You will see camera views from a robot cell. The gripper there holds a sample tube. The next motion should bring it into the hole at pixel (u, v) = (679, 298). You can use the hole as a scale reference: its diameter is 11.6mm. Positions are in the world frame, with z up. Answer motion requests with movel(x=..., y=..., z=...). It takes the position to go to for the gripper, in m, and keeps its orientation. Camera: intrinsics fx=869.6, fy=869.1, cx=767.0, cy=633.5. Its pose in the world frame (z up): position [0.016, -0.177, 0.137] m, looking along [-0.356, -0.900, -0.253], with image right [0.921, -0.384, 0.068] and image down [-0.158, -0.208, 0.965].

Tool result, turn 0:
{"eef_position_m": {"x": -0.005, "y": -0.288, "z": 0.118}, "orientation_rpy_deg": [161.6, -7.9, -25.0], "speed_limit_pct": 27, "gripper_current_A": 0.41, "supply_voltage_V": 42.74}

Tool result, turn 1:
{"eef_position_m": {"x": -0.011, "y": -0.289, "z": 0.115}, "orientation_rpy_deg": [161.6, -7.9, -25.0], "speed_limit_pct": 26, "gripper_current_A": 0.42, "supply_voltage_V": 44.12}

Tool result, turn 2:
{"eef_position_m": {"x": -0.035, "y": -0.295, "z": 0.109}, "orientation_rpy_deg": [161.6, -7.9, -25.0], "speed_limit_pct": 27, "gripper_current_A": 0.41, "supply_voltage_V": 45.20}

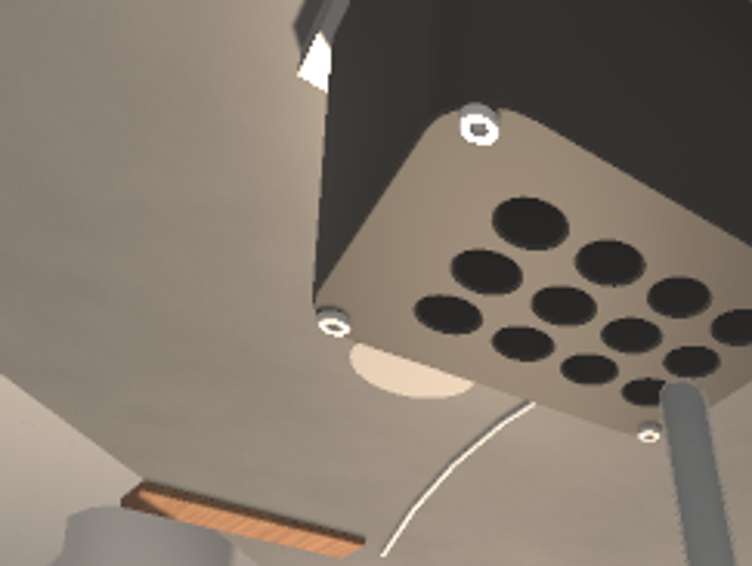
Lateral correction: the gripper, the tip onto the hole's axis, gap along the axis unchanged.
movel(x=-0.038, y=-0.303, z=0.109)
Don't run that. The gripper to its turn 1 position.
movel(x=-0.011, y=-0.289, z=0.115)
